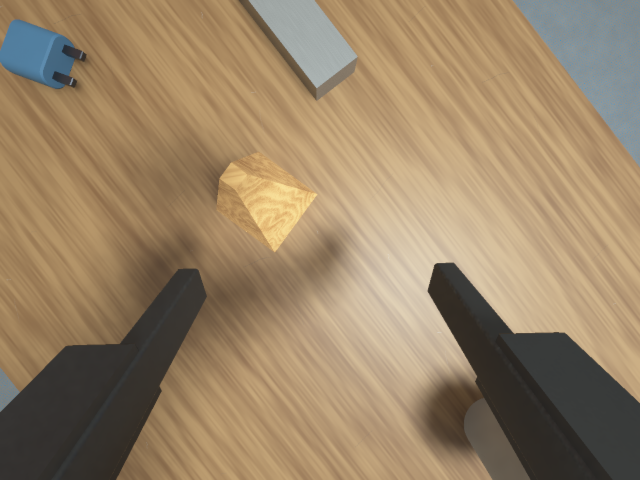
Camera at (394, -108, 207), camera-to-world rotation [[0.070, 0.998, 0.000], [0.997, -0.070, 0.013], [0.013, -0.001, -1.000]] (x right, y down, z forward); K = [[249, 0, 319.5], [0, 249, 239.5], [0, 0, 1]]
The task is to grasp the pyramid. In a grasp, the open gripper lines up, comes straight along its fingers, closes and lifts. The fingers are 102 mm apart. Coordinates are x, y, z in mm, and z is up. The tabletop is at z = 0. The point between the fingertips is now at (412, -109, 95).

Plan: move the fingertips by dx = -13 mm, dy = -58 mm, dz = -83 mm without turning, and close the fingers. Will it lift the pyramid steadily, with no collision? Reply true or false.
false

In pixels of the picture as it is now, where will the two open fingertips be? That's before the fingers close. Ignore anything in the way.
(175, 254) and (307, 251)
